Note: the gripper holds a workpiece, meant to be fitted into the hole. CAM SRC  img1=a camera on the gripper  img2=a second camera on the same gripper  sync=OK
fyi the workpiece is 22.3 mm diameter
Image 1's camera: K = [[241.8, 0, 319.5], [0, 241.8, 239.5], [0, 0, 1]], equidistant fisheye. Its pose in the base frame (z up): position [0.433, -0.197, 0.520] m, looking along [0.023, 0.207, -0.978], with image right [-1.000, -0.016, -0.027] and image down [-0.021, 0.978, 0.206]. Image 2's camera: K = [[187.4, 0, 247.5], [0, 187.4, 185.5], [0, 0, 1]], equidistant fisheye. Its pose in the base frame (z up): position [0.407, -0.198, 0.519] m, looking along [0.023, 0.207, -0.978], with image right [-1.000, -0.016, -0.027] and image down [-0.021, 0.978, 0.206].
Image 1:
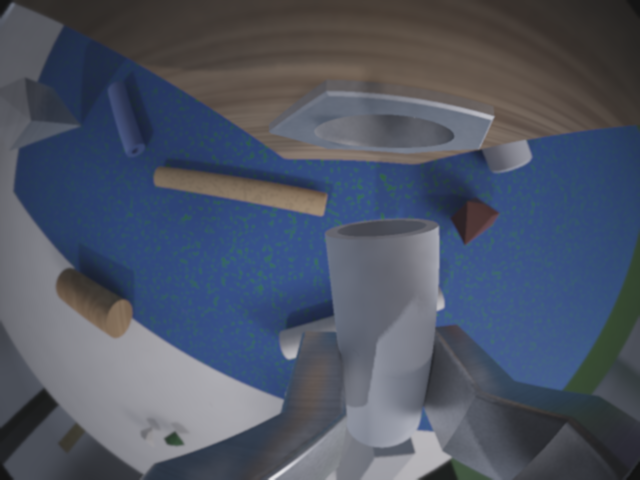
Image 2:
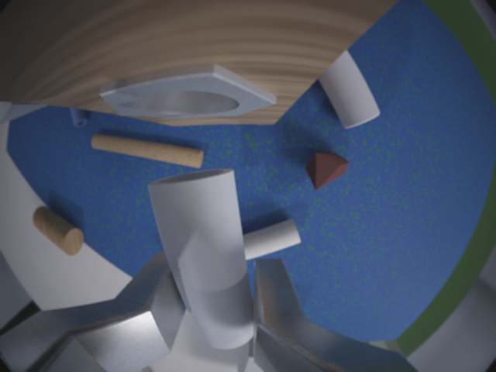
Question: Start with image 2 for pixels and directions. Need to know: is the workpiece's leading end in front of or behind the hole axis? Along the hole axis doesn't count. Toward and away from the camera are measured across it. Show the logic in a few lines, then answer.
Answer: Image 2: tip at [190, 176], hole at [186, 106]
Image 1: tip at [381, 227], hole at [384, 135]
Let g be the gap along the axis, d the offset away from image 2's camera, and s the offset to the right in image 2
s ≈ 1.0 mm
In image 2 it looks 17.5 mm out along the axis: 0.98 g + 0.22 d = 17.5
In image 1 it looks -0.1 mm across the axis (right is positive): -0.55 d + 0.84 s = -0.1
Solving: g = 17.5 mm, d = 1.7 mm
=> behind
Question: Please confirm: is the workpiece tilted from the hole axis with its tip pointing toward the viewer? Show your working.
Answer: If it were straight, the workpiece would be seen about 99° from end-on
It's seen about 95° from end-on
Its tail end leans 99 - 95 = 4° toward the viewer, so its tip points away from the viewer
=> no
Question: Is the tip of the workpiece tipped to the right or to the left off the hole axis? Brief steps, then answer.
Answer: Tip at [190, 176]
50 mm back along its center line: [223, 314]
If it were straight, that would be at [205, 312]
The difference has a component of 16.8 px to the right
At about 2.72 px/mm, that's 16.8 / 2.72 = 6.2 mm
Its tail end leans asin(6.2 / 50) = 7° that way, so its tip points to the left
=> left
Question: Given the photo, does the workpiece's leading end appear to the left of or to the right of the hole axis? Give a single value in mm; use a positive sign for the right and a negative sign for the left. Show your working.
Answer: Tip at [190, 176], hole at [186, 106]
Gap along the axis ≈ 17.5 mm
Pushed straight in, it lands at [190, 107]
Its miss has a component of 4.2 px to the right
Scale that way ≈ 4.0 px/mm
Offset = 4.2 / 4.0 = 1.0 mm
=> 1.0
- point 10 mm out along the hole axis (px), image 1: [383, 188]
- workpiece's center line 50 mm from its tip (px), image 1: [383, 403]
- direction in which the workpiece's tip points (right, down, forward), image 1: [-0.12, -0.97, -0.19]
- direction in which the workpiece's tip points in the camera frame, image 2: [-0.12, -0.97, -0.19]
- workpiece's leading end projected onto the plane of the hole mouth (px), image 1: [384, 137]
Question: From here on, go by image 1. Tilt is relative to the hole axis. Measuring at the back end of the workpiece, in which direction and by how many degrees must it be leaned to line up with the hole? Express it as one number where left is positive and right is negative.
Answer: +8°
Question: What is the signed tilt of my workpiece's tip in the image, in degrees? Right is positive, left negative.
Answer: -8°
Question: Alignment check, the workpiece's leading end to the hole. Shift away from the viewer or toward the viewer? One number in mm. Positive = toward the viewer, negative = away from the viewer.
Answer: 2.0
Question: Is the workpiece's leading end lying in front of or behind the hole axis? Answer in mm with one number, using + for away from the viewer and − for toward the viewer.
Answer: 2.0
